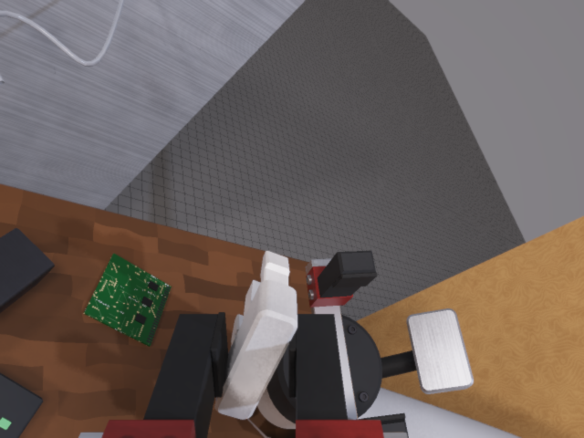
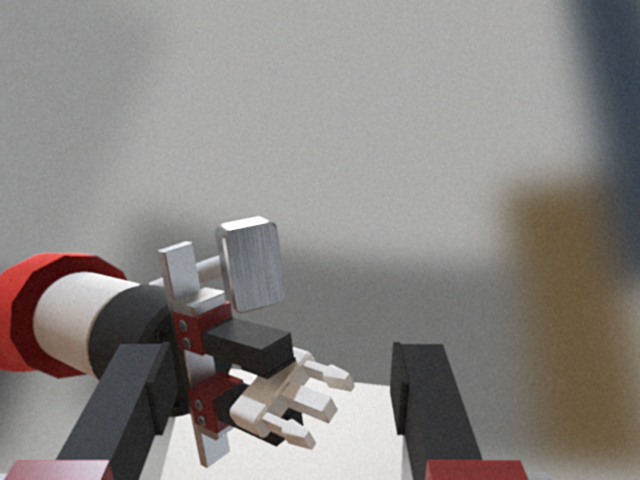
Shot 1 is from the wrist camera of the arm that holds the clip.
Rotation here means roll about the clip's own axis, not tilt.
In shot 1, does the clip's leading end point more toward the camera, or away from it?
away

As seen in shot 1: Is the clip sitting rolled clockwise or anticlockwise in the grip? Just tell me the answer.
clockwise

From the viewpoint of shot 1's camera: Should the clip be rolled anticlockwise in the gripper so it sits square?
yes

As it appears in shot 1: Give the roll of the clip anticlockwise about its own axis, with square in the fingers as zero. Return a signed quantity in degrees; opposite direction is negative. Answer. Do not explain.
-22.7
